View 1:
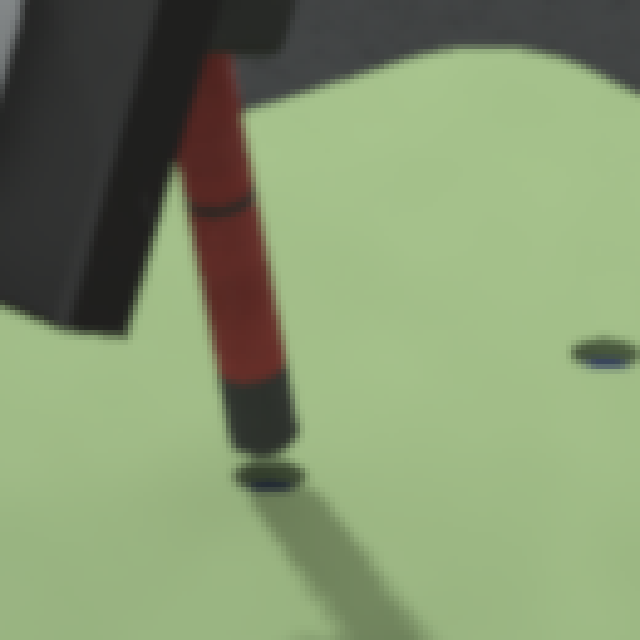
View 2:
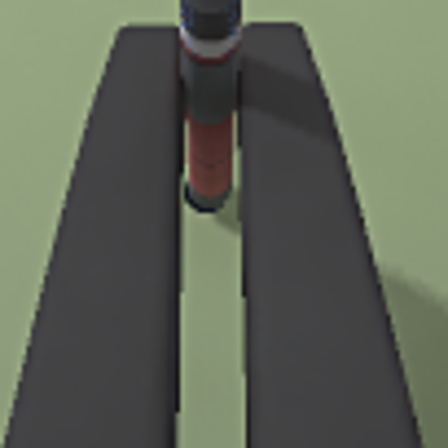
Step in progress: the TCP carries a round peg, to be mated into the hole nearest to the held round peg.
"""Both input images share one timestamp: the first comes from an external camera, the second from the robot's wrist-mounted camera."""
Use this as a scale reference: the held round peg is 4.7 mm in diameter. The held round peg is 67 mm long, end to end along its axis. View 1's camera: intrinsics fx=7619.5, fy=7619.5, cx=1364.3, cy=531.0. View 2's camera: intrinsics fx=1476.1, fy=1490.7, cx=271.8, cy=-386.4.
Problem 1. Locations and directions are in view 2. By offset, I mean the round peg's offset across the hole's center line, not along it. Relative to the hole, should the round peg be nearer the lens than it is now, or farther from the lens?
Farther

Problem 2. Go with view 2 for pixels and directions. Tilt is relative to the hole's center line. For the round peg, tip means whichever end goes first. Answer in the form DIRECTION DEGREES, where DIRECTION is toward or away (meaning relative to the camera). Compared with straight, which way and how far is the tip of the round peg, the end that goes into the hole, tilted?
away 12.8

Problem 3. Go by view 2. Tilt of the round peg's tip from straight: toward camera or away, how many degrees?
Away, 12.8°
